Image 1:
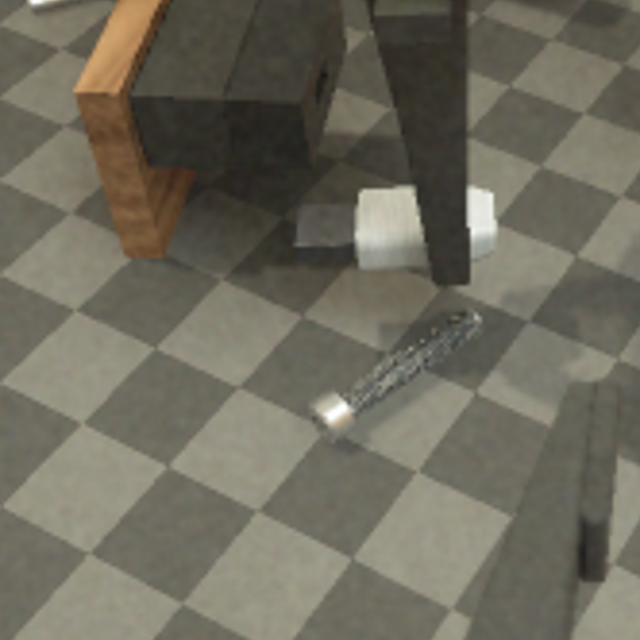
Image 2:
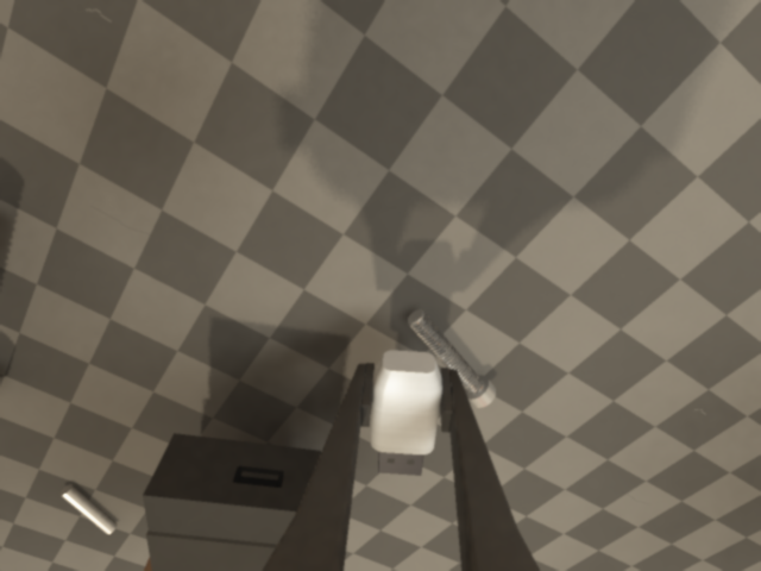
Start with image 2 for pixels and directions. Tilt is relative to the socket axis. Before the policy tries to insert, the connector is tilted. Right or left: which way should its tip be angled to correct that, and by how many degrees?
Left, 7 degrees
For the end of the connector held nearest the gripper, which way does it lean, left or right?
left
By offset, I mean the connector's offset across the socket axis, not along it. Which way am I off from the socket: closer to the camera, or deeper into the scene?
Deeper into the scene.
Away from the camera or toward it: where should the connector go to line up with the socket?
Toward it
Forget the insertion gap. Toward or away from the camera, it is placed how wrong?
Too far away from the camera
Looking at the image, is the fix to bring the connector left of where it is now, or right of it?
The fix is to bring it left.
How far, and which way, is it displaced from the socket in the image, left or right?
37.0 mm right
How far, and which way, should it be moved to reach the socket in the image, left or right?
37.0 mm left
